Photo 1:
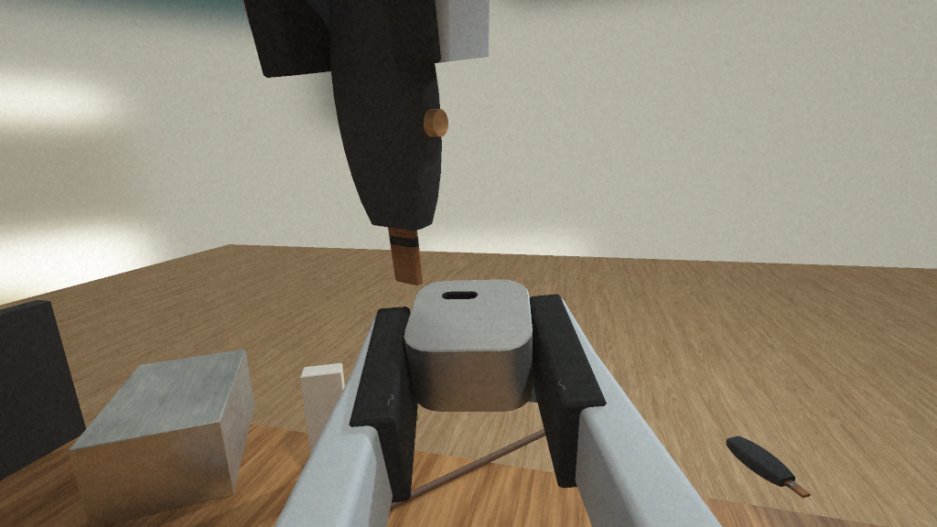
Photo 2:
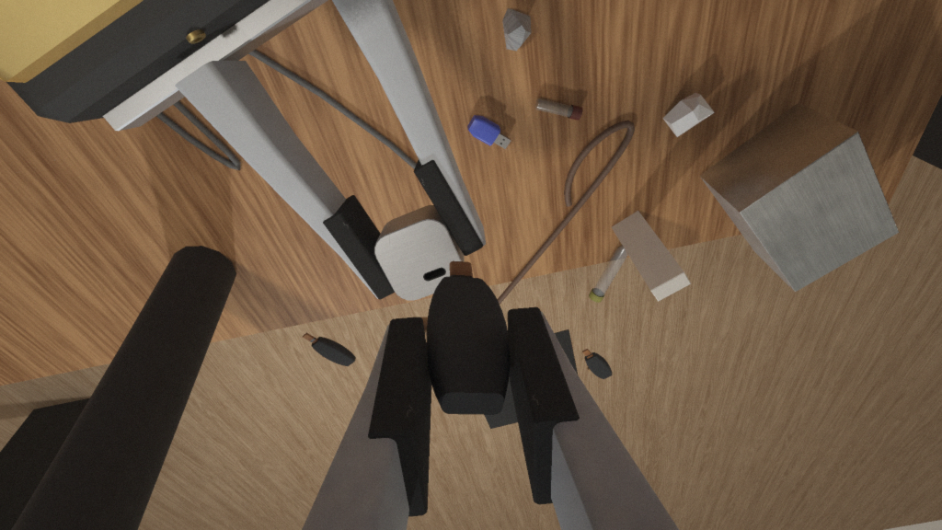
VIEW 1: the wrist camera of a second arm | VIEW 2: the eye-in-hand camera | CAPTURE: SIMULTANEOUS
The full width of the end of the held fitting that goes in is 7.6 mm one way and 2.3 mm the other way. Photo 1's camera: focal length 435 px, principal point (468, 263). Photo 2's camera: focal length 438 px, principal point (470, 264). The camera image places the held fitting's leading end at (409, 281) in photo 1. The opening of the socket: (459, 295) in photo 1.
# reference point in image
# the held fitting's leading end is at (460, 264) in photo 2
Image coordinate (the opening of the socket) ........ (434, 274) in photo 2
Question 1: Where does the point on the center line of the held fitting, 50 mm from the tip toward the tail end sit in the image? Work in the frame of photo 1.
(378, 39)
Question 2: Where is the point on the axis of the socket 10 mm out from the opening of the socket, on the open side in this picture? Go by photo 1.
(456, 258)
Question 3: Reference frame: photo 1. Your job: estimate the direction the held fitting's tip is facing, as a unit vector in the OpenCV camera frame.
[0.06, 0.92, 0.38]
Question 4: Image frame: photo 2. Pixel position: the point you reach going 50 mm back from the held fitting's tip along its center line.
(469, 366)
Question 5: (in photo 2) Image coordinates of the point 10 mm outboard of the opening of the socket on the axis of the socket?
(432, 287)
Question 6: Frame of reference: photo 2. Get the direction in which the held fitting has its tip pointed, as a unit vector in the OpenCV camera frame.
[-0.07, -0.50, 0.86]
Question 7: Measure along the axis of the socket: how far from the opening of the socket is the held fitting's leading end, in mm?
5.7 mm
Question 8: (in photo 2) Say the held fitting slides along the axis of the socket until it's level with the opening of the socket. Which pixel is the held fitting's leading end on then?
(460, 257)
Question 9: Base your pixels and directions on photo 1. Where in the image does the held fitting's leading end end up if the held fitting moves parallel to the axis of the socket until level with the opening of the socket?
(412, 301)
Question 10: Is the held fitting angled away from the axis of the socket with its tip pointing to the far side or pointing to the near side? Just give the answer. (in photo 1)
Near side
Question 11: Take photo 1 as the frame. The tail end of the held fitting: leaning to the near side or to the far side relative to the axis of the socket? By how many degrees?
Far side, 6.2°
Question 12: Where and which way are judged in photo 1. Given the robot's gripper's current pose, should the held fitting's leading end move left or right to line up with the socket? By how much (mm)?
Right, 11.4 mm
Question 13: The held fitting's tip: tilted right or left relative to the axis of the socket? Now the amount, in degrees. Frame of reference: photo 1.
Left, 1.1°
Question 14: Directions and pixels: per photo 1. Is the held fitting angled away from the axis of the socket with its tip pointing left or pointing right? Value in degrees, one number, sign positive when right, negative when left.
-1.1
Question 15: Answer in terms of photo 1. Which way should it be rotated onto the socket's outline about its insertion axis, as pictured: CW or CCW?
CCW
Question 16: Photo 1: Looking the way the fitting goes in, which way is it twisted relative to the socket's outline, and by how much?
Clockwise, 27.5°
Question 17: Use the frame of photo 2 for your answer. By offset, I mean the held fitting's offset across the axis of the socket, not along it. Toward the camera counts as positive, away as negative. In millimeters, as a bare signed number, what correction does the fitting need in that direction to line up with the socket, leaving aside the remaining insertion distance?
-7.2
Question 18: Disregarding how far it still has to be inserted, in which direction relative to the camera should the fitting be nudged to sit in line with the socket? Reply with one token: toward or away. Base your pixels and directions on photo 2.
away
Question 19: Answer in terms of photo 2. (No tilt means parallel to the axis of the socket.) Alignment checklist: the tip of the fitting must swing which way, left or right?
right
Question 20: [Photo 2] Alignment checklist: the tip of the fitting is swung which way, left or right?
left
